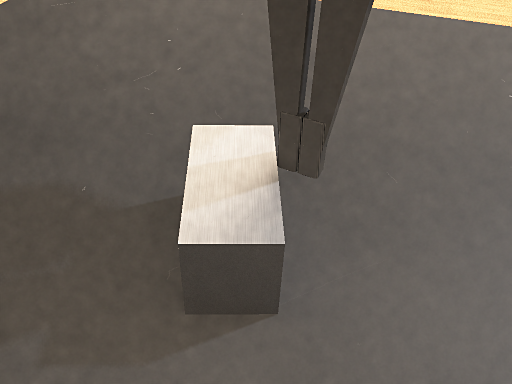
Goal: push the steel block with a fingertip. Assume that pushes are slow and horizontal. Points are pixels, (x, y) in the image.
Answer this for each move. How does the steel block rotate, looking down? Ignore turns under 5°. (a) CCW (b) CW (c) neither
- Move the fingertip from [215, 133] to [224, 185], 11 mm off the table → c
